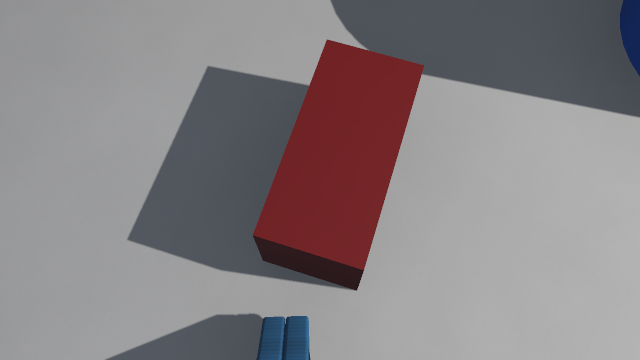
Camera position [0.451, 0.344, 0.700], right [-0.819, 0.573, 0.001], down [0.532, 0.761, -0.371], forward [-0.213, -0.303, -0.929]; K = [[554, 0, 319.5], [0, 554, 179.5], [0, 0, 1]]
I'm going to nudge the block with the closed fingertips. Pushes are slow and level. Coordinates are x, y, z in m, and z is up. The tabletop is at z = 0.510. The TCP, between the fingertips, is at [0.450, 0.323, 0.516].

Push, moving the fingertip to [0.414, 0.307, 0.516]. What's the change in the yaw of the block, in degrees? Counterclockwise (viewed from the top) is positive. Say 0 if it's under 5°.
15

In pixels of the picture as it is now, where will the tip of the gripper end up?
[348, 240]

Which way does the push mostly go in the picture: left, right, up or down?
up

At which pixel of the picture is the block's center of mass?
[341, 165]

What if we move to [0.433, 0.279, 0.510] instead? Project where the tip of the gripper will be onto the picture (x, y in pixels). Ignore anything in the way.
[257, 212]
